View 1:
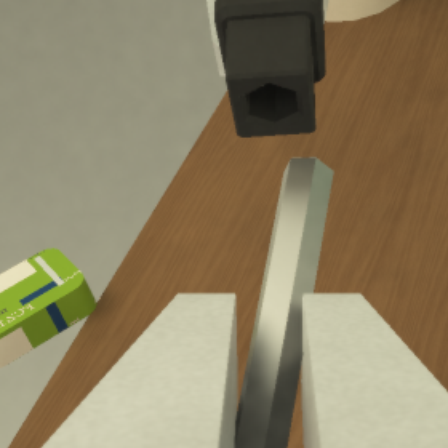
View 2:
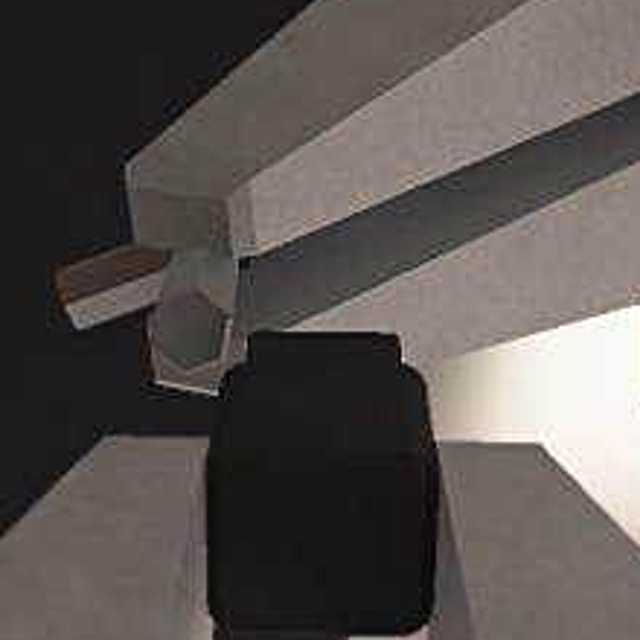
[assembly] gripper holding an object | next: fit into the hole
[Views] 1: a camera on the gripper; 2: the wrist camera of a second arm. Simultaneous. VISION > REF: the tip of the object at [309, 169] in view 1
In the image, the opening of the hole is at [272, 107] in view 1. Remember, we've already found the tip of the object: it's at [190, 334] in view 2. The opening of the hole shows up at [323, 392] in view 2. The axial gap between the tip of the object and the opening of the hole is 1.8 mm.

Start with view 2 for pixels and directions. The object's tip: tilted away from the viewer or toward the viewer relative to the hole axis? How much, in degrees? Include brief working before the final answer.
Tip at [190, 334]
30 mm back along its center line: [205, 267]
If it were straight, that would be at [216, 209]
The difference has a component of 56.8 px away from the viewer
At about 10.83 px/mm, that's 56.8 / 10.83 = 5.2 mm
Its rear end leans asin(5.2 / 30) = 10° that way, so its tip points toward the viewer
Answer: 10° toward
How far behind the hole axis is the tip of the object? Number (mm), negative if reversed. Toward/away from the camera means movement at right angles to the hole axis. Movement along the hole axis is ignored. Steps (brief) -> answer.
View 2: tip at [190, 334], hole at [323, 392]
View 1: tip at [309, 169], hole at [272, 107]
Let g be the gap along the axis, d the offset away from view 2's camera, and s the offset to the right in view 2
s ≈ -9.9 mm
In view 2 it looks 4.1 mm out along the axis: 0.4 g - 0.91 d - 0.09 s = 4.1
In view 1 it looks 7.5 mm out along the axis: 0.74 g + 0.13 d - 0.65 s = 7.5
Solving: g = 1.9 mm, d = -2.7 mm
Answer: -2.7
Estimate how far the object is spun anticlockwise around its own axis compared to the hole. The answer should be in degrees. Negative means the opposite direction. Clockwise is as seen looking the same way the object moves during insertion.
-21
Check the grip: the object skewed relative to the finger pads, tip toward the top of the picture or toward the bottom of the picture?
Up
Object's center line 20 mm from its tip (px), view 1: [283, 310]
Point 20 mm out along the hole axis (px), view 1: [272, 250]
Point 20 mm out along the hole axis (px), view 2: [324, 296]
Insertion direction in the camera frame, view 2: [0.01, 0.44, -0.90]
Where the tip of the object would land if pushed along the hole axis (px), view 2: [188, 343]
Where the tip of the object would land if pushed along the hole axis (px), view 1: [308, 157]
